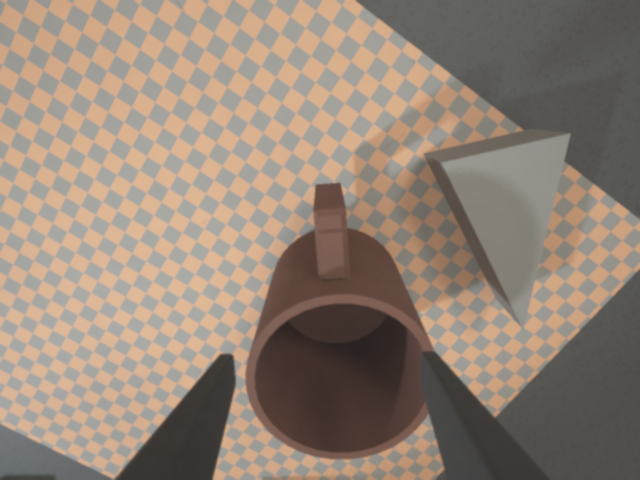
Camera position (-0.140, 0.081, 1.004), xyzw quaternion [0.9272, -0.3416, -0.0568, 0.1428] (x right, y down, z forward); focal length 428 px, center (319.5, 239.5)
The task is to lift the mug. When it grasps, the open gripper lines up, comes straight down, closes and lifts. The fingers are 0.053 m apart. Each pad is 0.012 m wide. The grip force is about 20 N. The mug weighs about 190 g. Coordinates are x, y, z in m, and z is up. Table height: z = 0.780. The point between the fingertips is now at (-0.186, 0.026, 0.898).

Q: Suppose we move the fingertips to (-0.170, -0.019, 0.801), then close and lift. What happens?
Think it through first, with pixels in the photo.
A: Open fingertips: (354, 297) and (457, 296)
Their height above the table: 0.021 m
Way in: clear.
The fingers overlap it by 0.065 m from their tips.
Width at the pads: 0.007 m
Once gripped, the pads press on it about 10° from head-on.
Weight: about 190 g
Center of mass: (336, 308), 0.035 m horizontally from the middle of where it's gripped
The pads can hold that.
Answer: It's held firmly, and lifts cleanly.

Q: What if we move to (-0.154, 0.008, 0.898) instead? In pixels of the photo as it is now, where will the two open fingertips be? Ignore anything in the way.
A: (360, 345) and (551, 342)
